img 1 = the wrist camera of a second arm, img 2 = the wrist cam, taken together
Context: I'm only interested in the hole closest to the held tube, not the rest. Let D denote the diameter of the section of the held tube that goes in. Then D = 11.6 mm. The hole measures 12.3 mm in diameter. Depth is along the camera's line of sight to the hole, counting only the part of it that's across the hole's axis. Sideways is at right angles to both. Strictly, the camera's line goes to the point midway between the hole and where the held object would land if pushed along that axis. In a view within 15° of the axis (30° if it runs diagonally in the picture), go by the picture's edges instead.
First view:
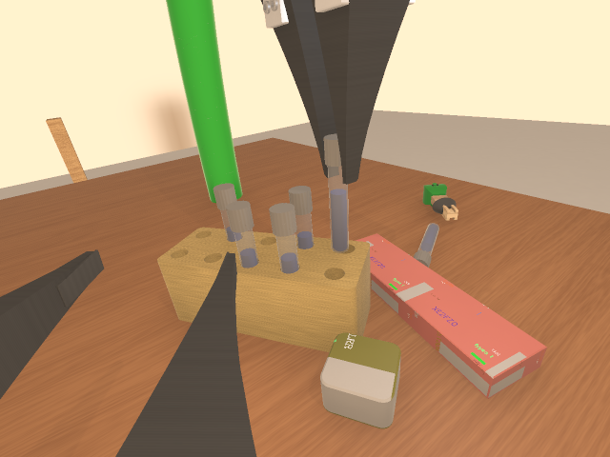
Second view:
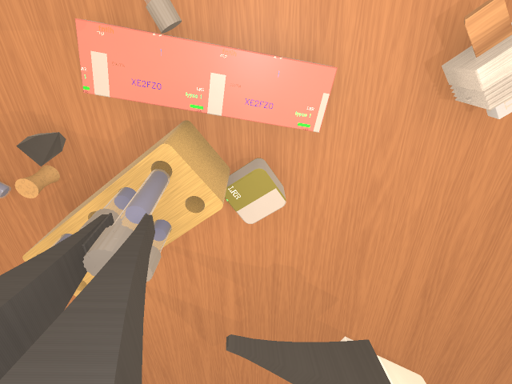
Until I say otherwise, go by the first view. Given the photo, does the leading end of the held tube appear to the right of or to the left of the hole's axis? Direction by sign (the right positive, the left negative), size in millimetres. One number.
-3.8
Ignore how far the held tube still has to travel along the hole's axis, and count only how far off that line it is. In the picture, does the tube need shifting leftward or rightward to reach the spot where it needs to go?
It needs shifting rightward.
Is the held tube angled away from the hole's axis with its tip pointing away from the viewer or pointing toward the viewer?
away
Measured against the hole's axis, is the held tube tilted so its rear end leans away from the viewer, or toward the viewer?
toward
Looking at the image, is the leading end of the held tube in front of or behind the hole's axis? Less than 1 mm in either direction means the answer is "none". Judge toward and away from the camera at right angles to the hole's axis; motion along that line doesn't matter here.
in front
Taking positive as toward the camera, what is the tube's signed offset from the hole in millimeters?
+1.6 mm
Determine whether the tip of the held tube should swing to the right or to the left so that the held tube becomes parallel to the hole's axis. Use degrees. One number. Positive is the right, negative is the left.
1
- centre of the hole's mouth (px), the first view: (345, 248)
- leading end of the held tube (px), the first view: (340, 248)
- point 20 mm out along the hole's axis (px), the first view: (344, 222)
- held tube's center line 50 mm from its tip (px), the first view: (337, 177)
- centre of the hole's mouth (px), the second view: (161, 170)
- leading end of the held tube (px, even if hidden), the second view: (160, 177)
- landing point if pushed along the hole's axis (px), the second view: (160, 176)
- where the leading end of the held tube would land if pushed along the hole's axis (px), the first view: (340, 250)
